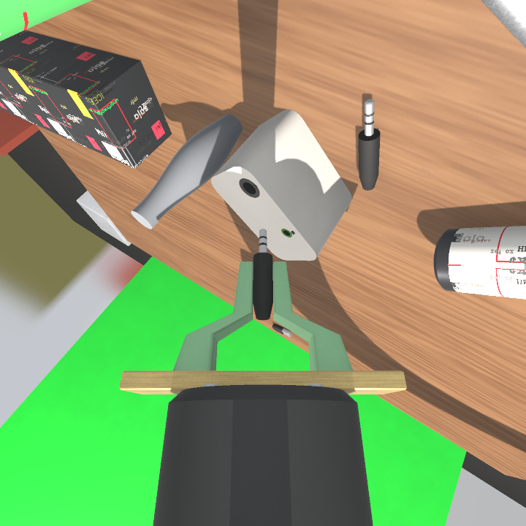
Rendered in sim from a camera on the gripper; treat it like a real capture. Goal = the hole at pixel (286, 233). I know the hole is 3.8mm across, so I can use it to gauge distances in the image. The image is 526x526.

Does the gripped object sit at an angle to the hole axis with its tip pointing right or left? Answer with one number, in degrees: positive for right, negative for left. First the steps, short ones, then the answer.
Tip at (263, 230)
30 mm back along its center line: (263, 290)
If it were straight, that would be at (225, 280)
The difference has a component of 35.9 px right
At about 2.36 px/mm, that's 35.9 / 2.36 = 15.2 mm
Its back end leans asin(15.2 / 30) = 30° that way, so its tip points left
Final answer: -30
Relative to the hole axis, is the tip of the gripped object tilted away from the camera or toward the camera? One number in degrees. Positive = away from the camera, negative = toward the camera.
11
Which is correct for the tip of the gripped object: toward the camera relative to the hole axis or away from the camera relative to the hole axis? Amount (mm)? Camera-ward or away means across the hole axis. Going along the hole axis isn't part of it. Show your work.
Tip at (263, 230), hole at (286, 233)
Gap along the axis ≈ 8.2 mm
Pushed straight in, it lands at (272, 217)
Its miss has a component of 3.9 px toward the camera
Scale that way ≈ 1.03 px/mm
Offset = 3.9 / 1.03 = 3.8 mm
Final answer: 3.8 mm toward
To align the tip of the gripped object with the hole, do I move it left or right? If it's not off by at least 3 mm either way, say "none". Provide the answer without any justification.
Right
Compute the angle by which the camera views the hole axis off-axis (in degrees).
61
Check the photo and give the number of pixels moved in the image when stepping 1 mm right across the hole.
2.1
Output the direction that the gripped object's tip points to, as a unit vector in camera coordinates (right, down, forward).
[0.00, -0.89, 0.45]
